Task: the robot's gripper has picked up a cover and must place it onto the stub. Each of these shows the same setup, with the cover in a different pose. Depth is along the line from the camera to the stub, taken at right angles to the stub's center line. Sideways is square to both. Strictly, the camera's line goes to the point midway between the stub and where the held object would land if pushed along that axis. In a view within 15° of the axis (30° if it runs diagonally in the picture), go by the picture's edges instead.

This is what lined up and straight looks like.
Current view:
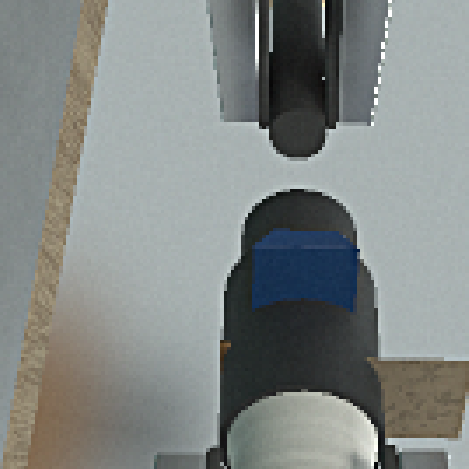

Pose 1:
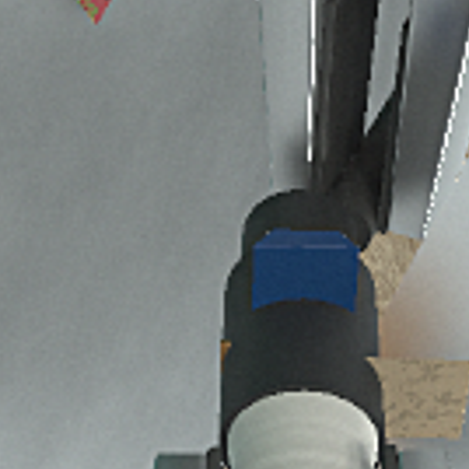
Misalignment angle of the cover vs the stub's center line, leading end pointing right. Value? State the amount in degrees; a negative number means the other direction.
-20
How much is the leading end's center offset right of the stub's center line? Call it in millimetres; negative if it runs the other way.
-4.0
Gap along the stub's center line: 2.6 mm

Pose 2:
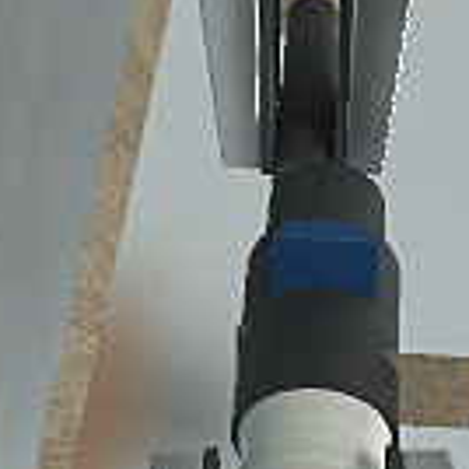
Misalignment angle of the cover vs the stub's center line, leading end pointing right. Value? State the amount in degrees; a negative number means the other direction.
0
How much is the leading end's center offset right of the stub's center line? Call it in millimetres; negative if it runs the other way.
3.2
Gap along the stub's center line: 5.9 mm
